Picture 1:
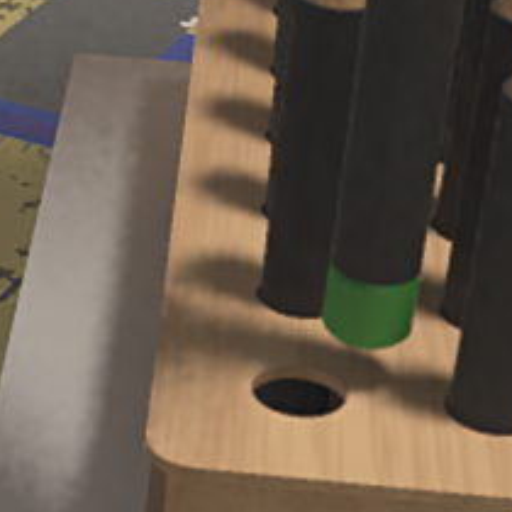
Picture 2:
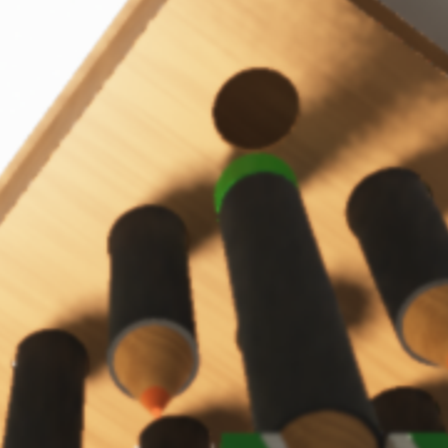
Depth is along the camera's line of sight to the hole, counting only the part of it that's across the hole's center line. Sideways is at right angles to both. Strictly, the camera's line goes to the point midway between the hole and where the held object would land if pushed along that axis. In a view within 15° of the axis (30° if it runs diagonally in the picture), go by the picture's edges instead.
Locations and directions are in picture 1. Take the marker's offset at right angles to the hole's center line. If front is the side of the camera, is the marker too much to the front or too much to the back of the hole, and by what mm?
Too much to the back, 7.1 mm.

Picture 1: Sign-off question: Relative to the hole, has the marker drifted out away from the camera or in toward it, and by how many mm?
Out away from the camera, 7.1 mm

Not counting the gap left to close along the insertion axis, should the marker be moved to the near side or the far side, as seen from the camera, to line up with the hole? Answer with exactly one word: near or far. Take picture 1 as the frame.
near

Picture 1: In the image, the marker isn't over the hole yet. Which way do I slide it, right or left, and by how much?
Left, 8.3 mm
